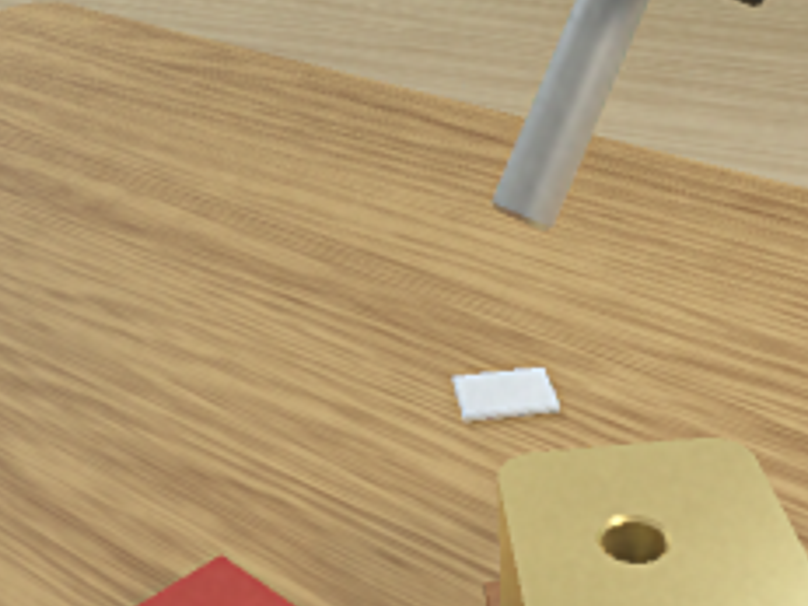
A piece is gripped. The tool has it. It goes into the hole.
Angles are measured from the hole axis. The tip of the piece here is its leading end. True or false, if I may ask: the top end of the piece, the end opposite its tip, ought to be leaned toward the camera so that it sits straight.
True

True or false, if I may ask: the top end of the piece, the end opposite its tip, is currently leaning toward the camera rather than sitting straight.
False

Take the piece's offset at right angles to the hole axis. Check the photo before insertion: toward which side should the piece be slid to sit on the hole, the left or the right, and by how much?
The right, 17 mm

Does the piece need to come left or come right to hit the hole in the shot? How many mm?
Right, 17 mm

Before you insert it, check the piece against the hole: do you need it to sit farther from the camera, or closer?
Closer

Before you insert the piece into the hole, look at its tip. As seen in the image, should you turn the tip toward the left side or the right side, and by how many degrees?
The right side, 22 degrees

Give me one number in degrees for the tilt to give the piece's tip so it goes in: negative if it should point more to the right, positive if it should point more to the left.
-22°

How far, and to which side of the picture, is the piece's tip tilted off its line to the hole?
22° to the left
